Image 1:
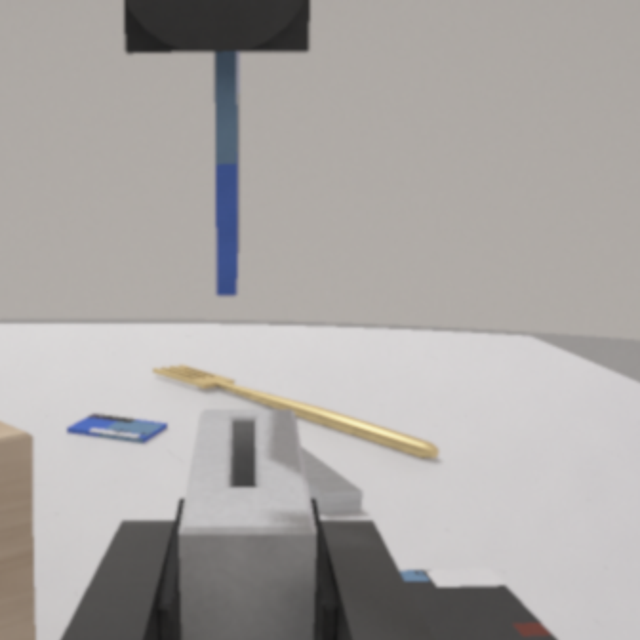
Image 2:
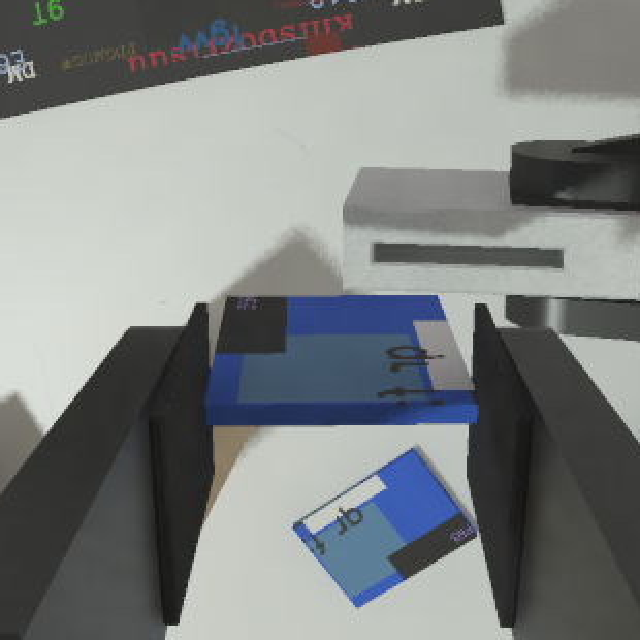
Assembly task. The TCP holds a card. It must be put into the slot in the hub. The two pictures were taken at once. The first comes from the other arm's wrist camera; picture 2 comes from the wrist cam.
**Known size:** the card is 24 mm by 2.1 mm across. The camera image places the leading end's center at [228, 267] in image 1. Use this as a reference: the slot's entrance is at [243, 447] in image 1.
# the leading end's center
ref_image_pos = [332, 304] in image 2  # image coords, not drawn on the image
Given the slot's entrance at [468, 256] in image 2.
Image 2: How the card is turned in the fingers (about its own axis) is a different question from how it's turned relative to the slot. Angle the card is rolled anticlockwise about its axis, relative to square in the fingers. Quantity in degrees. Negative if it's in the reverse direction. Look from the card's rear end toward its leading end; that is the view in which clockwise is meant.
0

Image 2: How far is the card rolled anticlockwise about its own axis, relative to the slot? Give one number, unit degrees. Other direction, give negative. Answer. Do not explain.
0

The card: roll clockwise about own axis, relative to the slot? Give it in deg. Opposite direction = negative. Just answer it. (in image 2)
0

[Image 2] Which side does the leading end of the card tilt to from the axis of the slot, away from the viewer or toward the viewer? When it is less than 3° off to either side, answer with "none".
none

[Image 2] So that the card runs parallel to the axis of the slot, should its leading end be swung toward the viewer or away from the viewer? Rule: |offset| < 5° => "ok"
ok

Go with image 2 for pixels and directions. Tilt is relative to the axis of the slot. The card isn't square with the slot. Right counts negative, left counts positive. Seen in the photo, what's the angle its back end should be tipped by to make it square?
8°

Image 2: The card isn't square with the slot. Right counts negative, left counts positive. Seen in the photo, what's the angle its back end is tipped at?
-8°

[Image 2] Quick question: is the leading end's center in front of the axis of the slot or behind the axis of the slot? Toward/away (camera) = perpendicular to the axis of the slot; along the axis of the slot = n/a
Behind
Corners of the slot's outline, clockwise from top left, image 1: [232, 417], [254, 417], [256, 486], [229, 486]
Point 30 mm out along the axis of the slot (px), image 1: [243, 149]
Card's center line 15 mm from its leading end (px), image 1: [228, 136]
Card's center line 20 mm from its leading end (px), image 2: [338, 366]
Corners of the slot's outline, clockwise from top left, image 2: [372, 243], [564, 249], [563, 268], [372, 262]
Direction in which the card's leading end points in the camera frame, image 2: [-0.01, -0.32, 0.95]
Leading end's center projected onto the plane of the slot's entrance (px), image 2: [346, 265]
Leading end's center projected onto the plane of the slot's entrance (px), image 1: [229, 409]
